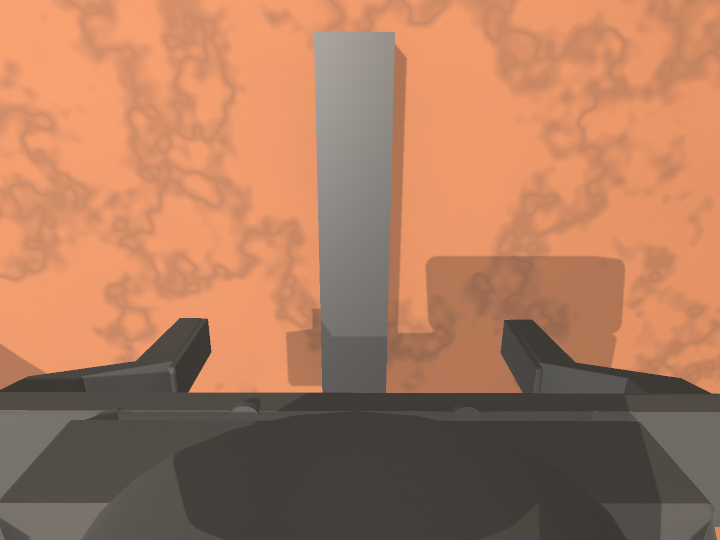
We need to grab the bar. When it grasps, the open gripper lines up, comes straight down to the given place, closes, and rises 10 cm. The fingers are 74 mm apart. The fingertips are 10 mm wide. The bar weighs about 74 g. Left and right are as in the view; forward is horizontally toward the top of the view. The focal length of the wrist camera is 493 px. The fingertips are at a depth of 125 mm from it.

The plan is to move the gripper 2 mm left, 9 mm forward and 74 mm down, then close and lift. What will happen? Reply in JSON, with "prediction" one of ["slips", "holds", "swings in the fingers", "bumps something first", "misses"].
{"prediction": "holds"}
